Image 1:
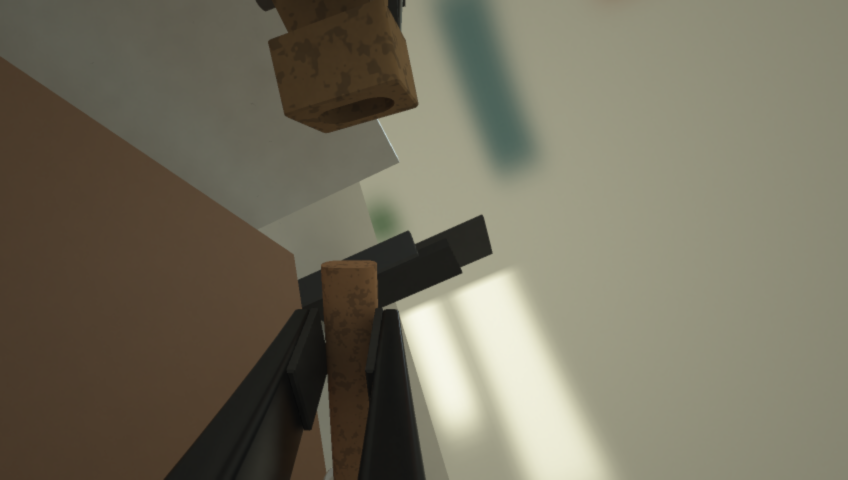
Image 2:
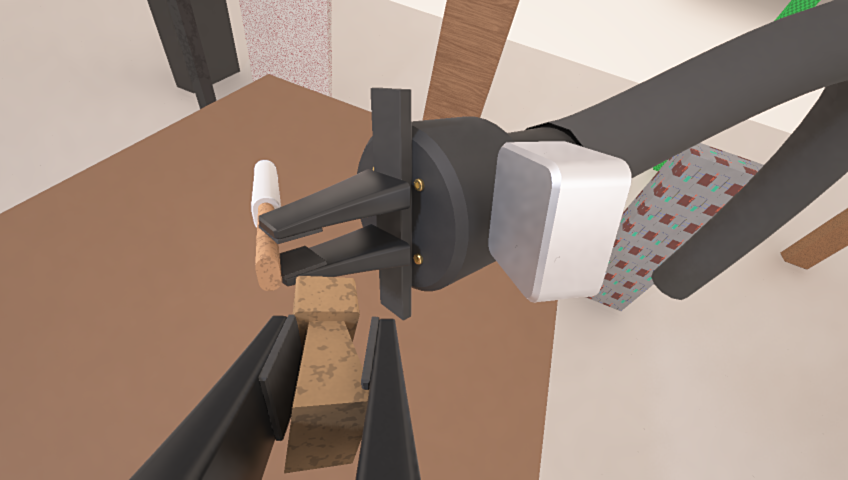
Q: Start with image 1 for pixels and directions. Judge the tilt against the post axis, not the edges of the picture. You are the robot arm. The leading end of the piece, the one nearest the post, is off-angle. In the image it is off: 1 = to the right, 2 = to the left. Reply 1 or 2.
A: 1
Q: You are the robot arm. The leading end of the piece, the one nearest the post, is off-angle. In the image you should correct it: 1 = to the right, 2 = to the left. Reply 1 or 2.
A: 2
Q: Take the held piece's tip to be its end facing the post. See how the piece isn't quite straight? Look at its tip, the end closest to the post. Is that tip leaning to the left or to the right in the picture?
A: Right
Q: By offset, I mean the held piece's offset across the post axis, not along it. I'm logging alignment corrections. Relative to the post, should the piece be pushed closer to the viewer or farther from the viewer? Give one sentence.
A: It should be pushed farther from the viewer.
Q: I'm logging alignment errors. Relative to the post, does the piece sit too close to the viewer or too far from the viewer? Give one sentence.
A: It sits too close to the viewer.
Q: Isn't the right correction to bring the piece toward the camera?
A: No
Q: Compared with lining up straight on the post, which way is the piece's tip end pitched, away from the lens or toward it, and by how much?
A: Toward the lens, 10°
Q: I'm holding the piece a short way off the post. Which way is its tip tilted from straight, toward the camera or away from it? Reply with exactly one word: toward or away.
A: toward
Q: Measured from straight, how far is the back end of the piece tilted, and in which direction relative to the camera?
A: 10°, away from the camera
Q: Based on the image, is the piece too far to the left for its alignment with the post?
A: No
